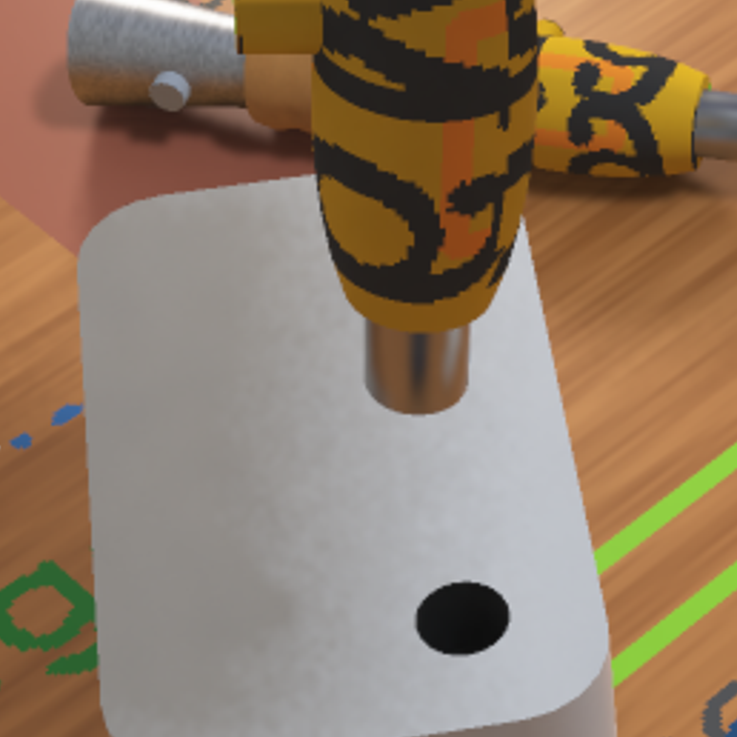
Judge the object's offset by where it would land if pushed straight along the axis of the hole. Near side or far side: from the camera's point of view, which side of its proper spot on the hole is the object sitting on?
Near side
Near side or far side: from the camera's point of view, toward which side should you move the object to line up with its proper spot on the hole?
Far side
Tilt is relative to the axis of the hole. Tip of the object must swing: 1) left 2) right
2
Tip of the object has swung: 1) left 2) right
1
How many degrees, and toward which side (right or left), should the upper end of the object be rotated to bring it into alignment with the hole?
8.3° to the left
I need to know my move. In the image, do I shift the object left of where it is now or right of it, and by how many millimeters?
Right of it, 0.7 mm
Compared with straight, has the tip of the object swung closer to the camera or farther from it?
closer
